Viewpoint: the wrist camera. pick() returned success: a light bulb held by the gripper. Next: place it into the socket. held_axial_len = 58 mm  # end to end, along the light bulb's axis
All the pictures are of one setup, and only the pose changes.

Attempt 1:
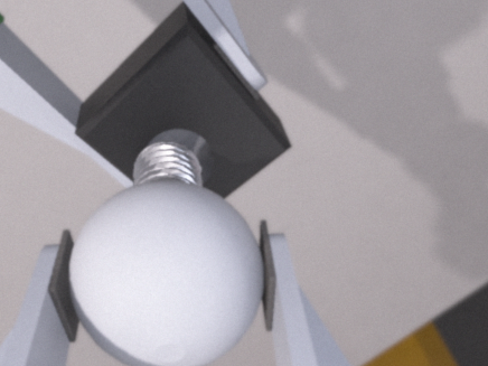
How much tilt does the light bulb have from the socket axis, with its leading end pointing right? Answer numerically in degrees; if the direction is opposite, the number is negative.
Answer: +2
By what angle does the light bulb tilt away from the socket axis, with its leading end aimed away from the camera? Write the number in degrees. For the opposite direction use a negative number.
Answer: -2
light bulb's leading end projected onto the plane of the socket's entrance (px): (167, 163)

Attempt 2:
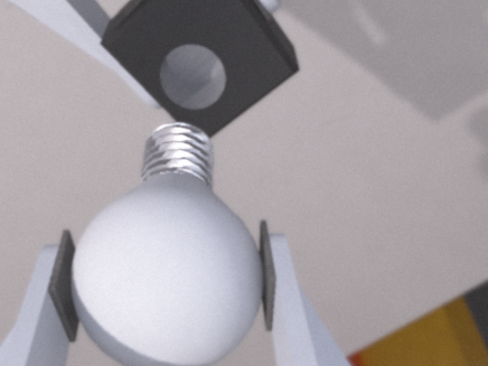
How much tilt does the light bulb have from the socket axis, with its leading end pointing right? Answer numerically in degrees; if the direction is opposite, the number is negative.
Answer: -1
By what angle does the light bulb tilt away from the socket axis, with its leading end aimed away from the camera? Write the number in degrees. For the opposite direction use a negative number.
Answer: -9
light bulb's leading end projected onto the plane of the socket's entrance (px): (186, 91)

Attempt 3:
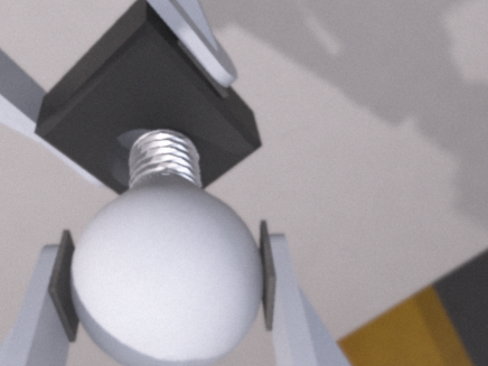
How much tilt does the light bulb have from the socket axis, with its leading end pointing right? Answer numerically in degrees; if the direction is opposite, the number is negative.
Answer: 0
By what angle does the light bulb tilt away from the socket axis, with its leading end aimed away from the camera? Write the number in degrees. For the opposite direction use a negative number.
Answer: -3
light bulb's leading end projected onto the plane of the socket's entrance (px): (164, 155)

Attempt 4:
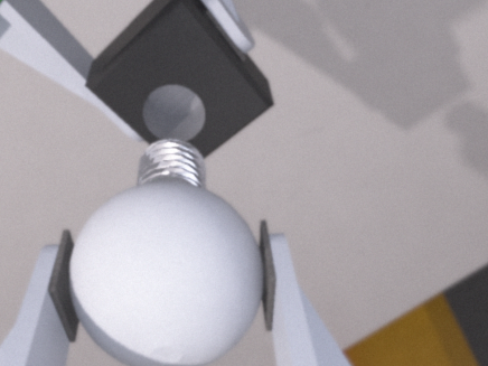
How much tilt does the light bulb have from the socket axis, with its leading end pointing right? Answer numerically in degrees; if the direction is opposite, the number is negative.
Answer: 0
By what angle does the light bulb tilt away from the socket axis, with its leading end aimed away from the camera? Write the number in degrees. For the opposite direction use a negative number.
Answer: 0
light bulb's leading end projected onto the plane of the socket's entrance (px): (174, 109)

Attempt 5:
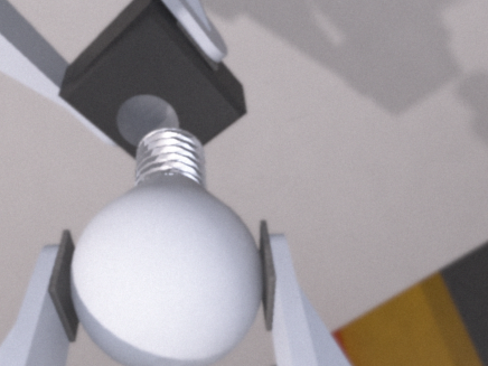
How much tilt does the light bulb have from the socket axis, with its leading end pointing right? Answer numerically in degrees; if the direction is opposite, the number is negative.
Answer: -1
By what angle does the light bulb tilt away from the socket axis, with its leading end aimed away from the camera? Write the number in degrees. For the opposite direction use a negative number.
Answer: -3
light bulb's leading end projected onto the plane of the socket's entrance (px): (172, 92)

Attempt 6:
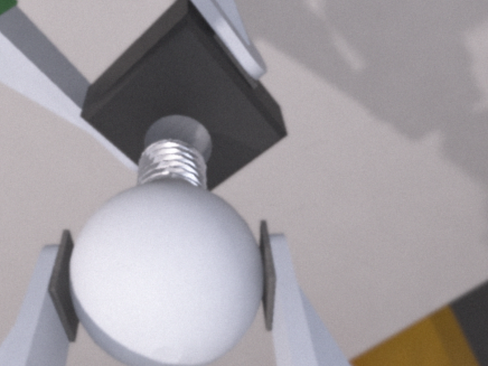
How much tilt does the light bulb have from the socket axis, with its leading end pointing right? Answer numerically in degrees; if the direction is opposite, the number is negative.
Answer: 0
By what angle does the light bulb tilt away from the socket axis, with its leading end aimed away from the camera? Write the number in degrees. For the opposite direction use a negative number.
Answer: 0
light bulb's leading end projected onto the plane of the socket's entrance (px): (173, 142)

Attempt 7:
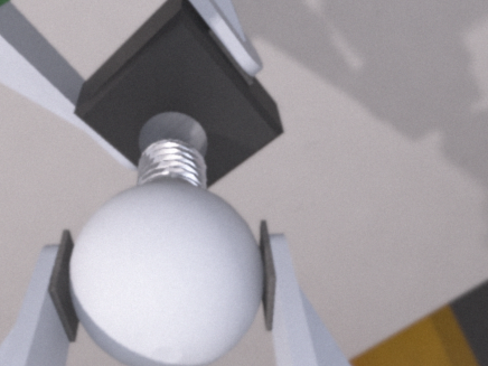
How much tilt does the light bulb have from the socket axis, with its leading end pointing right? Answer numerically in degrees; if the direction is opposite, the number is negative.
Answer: 0
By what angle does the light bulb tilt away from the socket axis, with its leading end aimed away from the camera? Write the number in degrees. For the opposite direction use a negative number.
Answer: 0
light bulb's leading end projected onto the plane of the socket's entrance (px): (173, 144)

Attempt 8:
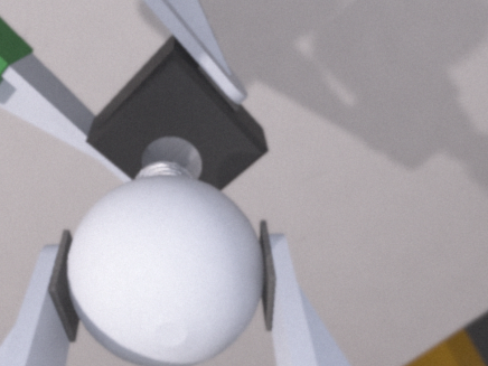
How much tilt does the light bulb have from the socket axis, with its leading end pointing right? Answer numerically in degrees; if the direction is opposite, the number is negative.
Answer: -3
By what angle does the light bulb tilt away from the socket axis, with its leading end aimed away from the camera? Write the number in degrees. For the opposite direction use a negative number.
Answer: +7
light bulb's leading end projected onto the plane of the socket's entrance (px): (168, 147)
